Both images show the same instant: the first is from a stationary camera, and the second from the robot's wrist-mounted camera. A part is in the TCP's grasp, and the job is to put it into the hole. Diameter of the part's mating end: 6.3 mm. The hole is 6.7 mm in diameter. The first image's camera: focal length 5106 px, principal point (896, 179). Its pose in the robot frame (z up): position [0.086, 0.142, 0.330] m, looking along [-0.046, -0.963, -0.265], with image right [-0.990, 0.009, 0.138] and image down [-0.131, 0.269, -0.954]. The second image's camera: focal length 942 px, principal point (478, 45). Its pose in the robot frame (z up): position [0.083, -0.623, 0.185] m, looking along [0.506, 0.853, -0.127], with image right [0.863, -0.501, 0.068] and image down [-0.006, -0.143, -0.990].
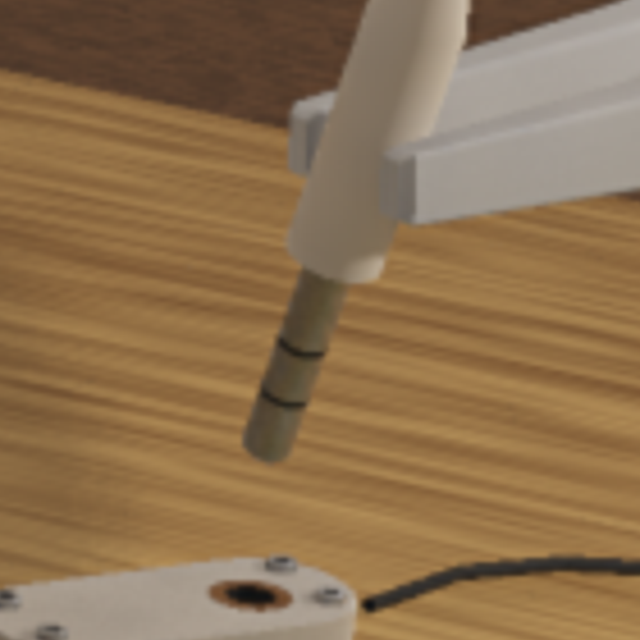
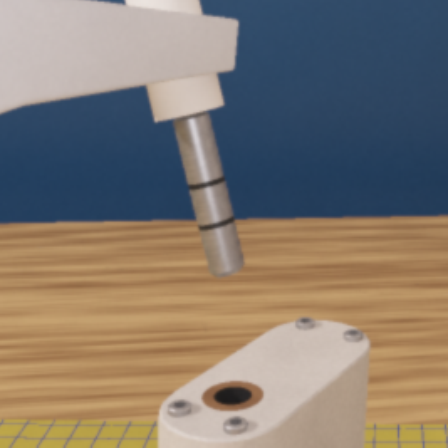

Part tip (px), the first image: (263, 452)
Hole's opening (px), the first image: (250, 595)
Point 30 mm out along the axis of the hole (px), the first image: (276, 370)
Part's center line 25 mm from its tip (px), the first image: (321, 287)
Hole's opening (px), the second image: (232, 395)
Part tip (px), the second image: (228, 273)
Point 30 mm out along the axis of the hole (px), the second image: (238, 234)
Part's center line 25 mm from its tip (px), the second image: (196, 139)
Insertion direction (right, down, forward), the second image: [-0.07, 0.99, 0.13]
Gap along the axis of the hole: 21.0 mm
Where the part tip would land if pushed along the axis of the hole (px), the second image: (224, 382)
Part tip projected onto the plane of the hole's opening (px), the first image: (246, 610)
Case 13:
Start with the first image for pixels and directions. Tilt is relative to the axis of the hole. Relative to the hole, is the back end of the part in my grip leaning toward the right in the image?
Yes
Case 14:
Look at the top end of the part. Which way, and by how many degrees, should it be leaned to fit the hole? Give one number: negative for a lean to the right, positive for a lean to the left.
+11°
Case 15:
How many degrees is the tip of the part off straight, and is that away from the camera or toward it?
13°, away from the camera
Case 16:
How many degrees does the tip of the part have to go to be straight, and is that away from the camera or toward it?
13°, toward the camera
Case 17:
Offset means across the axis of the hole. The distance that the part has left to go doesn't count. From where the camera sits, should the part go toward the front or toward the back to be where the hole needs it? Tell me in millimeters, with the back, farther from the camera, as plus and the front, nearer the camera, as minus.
+5.4 mm
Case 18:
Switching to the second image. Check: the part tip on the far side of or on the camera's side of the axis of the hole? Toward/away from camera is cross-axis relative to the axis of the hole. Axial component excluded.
Far side
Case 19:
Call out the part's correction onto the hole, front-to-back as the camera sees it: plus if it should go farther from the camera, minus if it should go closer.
-5.2 mm
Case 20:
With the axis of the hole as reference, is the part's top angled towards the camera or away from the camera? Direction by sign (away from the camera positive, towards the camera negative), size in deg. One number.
9
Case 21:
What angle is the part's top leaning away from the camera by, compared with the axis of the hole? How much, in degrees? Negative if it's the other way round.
9
